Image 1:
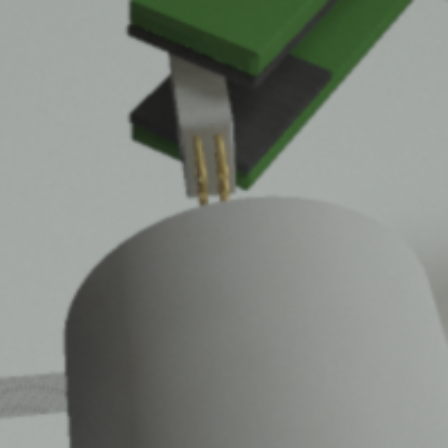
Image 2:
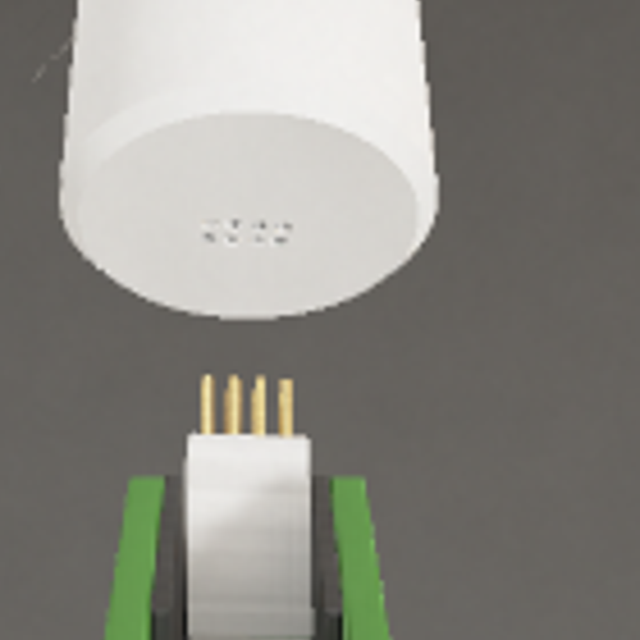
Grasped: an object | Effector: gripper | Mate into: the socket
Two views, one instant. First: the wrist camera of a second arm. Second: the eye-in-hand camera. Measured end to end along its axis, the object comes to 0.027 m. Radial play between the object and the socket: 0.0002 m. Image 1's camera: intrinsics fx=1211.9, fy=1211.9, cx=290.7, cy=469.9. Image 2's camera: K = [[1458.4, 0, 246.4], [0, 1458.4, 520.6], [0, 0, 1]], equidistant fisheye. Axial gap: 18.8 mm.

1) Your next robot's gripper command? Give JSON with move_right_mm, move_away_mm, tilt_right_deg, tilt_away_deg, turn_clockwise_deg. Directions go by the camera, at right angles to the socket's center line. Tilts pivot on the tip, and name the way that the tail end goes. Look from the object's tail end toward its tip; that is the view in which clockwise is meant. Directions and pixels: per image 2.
{"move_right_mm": 0.0, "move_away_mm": 0.1, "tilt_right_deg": 0, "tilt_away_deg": 0, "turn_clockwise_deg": 0}
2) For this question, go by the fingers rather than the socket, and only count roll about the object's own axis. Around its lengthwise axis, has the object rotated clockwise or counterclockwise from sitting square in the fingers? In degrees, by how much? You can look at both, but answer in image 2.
clockwise, 5°
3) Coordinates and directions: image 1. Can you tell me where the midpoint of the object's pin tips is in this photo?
(215, 203)
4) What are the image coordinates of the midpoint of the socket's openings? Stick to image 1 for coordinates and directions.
(234, 324)
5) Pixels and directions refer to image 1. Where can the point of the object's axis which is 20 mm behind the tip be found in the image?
(197, 92)
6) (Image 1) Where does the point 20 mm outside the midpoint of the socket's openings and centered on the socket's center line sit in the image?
(213, 196)
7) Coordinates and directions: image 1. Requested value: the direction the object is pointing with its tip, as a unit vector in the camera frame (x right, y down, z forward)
[0.15, 0.82, -0.56]
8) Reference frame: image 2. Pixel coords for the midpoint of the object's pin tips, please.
(245, 386)
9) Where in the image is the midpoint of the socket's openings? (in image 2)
(245, 233)
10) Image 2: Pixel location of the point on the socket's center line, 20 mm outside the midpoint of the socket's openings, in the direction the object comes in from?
(245, 397)
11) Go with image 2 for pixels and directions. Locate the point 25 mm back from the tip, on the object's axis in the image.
(247, 626)
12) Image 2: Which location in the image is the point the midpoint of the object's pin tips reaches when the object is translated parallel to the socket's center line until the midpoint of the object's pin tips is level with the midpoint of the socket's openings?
(245, 232)
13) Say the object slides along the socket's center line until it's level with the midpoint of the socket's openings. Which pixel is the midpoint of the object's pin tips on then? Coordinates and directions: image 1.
(235, 324)
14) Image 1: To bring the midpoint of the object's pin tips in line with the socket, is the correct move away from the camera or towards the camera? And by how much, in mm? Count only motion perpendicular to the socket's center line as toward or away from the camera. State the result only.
0.0 mm
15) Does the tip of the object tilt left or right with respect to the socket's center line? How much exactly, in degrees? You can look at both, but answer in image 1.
0°
